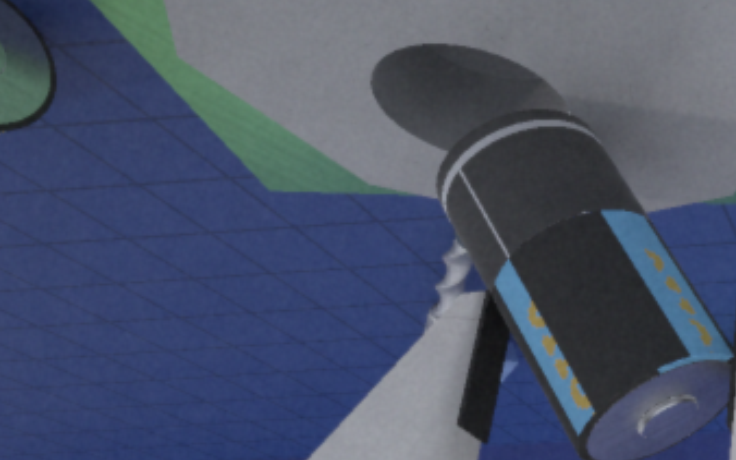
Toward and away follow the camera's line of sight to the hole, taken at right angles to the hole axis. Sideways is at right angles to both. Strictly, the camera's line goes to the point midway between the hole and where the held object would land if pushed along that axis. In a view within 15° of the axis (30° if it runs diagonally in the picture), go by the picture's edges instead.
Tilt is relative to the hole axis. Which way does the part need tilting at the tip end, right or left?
Right
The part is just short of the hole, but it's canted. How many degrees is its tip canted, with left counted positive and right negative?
+28°
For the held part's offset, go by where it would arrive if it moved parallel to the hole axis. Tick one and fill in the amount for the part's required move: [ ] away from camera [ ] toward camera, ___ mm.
Toward camera, 4.2 mm
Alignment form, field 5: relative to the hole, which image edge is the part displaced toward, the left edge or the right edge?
Right edge
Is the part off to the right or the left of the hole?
It's off to the right.
